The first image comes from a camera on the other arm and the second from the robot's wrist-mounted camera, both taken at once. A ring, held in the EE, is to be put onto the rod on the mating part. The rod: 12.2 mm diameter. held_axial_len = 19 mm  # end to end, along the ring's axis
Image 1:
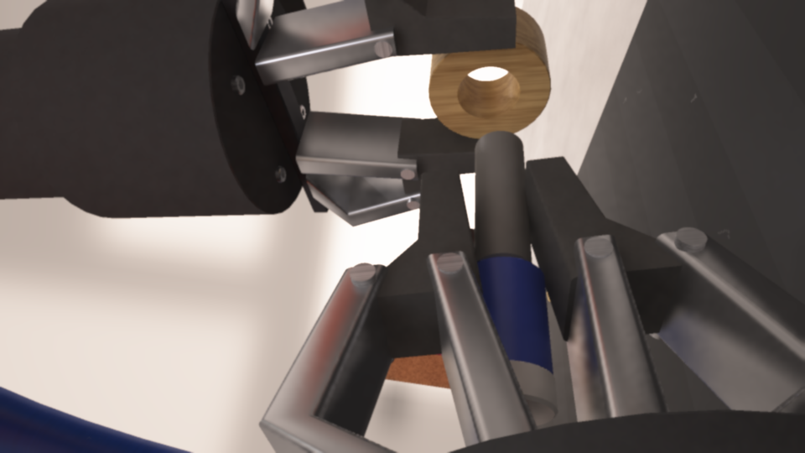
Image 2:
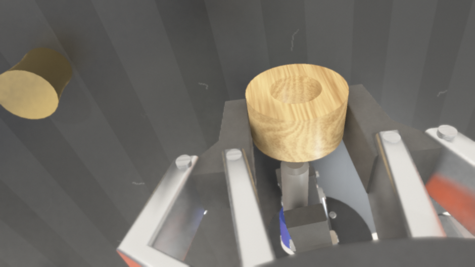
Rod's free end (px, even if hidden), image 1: [498, 143]
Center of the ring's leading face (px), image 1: [488, 94]
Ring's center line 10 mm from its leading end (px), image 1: [488, 73]
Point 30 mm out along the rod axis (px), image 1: [496, 74]
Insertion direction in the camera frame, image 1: [-0.10, 0.79, -0.61]
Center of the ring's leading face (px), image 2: [295, 129]
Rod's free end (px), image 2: [294, 161]
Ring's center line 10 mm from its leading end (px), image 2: [295, 109]
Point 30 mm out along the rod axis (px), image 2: [293, 106]
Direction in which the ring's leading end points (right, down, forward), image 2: [0.14, 0.75, 0.65]
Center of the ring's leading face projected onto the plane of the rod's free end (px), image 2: [296, 165]
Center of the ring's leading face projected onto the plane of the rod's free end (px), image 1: [489, 143]
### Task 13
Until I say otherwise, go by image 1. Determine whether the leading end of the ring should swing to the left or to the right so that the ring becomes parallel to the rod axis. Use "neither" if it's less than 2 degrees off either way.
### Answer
neither
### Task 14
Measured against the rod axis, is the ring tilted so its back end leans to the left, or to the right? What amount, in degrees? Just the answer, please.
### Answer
0 degrees
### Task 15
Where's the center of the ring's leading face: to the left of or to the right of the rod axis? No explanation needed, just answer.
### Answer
Left
